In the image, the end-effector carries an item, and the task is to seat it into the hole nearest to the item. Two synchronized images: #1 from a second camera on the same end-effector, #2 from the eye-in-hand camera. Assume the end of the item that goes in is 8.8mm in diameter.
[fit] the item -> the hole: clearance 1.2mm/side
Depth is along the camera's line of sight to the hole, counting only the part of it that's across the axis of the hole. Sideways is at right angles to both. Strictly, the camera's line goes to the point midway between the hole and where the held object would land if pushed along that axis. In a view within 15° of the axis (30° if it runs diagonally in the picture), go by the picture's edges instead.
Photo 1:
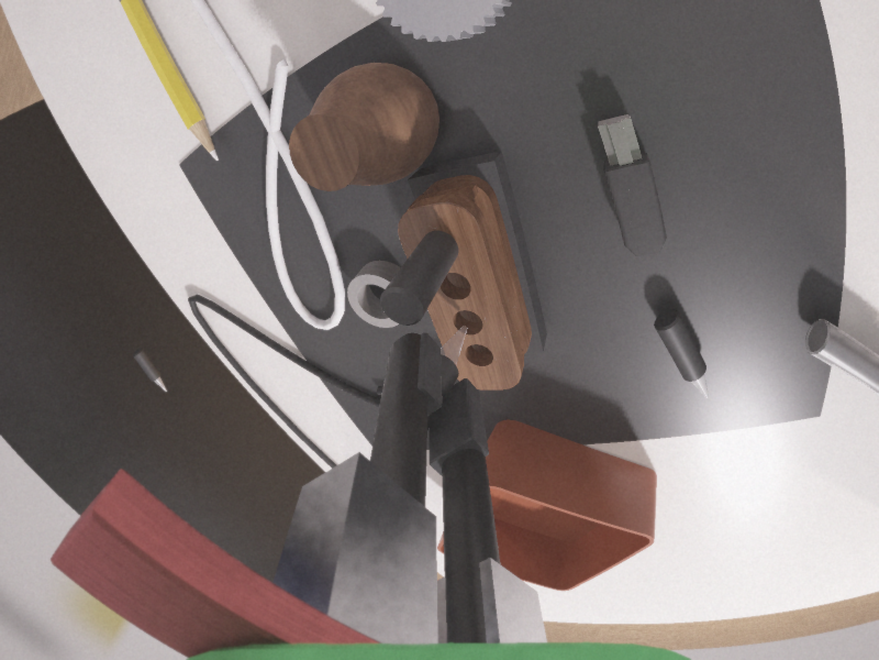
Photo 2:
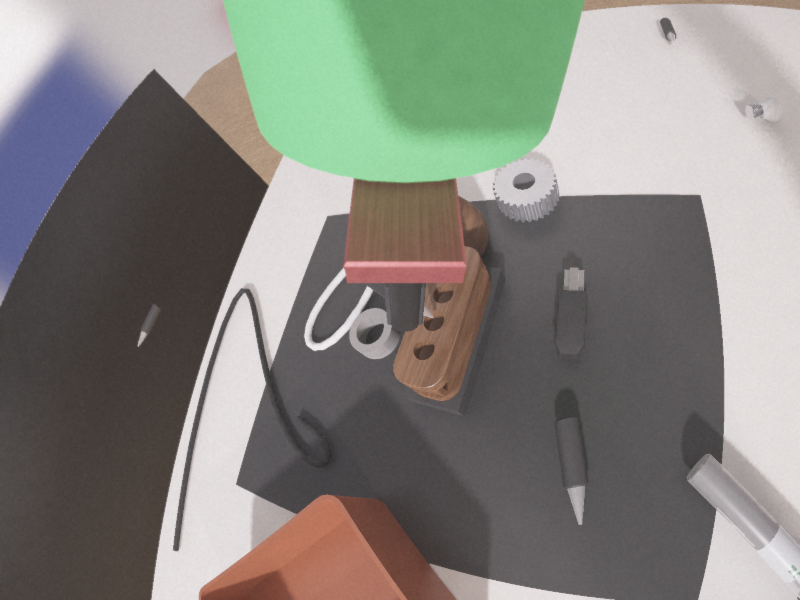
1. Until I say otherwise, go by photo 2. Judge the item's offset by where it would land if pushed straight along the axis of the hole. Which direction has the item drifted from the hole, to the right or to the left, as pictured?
It has drifted to the right.
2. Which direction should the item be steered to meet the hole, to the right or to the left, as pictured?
It should be steered to the left.
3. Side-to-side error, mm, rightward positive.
0.8 mm
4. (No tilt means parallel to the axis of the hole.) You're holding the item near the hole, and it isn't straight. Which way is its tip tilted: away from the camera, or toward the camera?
toward
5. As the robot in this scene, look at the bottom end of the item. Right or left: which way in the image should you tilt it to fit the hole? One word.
left
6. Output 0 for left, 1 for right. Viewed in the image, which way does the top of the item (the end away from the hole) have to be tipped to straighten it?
1
